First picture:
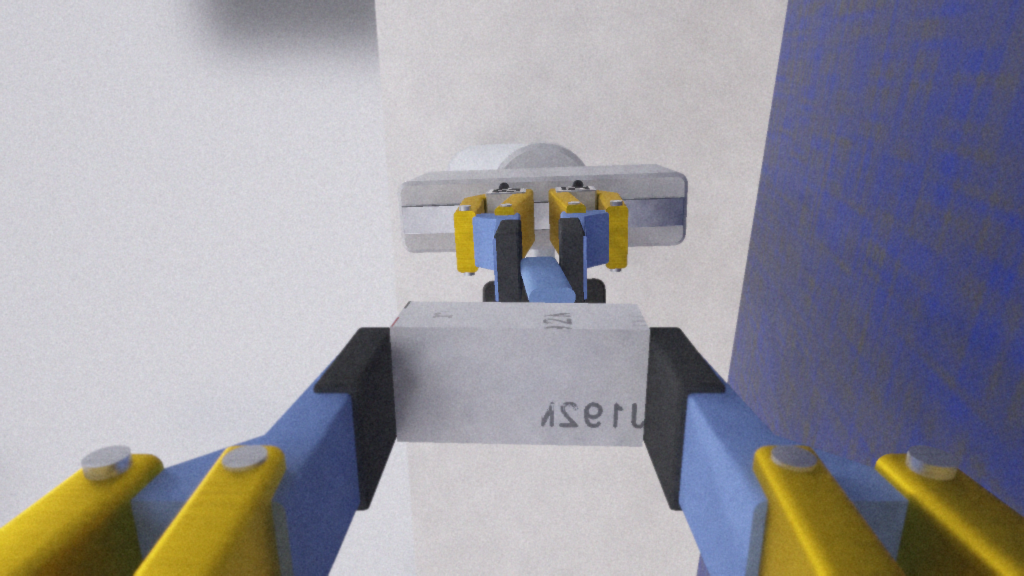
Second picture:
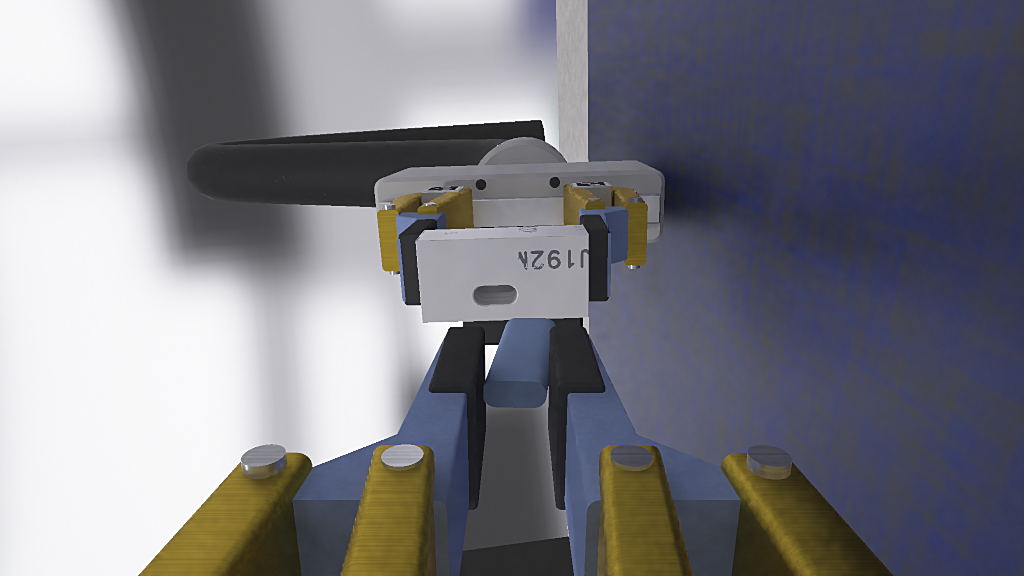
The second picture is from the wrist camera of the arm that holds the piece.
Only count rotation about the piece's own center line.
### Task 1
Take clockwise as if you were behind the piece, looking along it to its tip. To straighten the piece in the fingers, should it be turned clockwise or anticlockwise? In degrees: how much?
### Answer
Clockwise, 2 degrees
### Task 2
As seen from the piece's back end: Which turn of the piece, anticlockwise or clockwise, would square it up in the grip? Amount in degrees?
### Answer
Clockwise, 2 degrees
